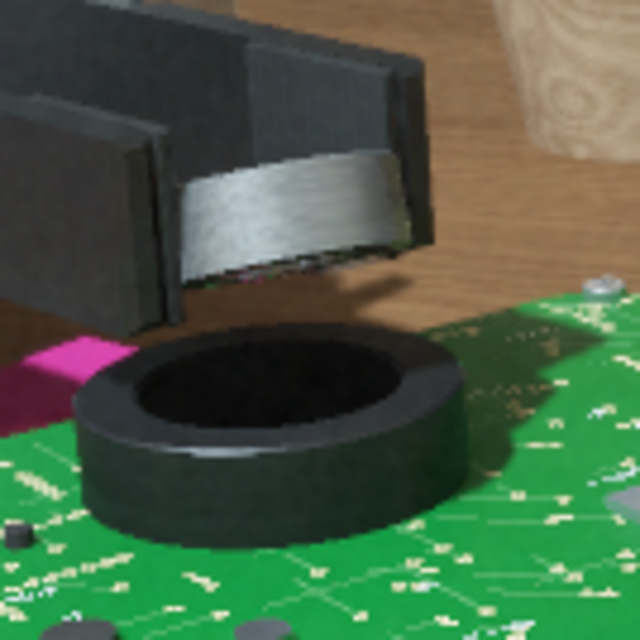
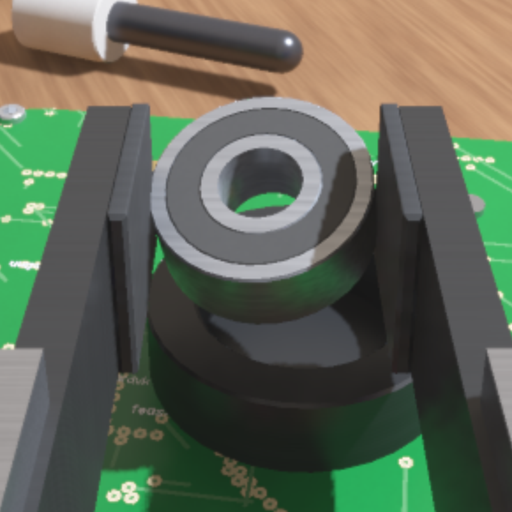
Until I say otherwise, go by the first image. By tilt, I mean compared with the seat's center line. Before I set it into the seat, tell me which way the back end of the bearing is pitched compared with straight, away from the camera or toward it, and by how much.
Away from the camera by 21°

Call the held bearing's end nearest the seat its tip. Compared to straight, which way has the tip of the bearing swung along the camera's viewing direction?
Toward the camera

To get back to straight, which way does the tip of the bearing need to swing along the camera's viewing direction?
Away from the camera

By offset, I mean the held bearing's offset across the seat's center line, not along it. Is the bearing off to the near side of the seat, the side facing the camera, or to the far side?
far

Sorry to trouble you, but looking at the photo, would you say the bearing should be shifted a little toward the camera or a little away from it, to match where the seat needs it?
toward

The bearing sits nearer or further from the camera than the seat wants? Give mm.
Further, 3.7 mm.

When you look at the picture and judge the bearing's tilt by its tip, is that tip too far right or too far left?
The tip is too far right.

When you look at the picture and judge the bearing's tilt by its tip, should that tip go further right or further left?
The tip should go further left.

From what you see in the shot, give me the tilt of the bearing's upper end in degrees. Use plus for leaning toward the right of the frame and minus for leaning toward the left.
-6°

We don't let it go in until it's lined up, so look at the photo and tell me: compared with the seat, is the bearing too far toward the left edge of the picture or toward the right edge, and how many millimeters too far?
Toward the right edge, 2.6 mm

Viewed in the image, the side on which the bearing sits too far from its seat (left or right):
Right

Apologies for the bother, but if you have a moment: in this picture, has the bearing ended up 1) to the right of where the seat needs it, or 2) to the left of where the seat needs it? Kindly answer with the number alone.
1
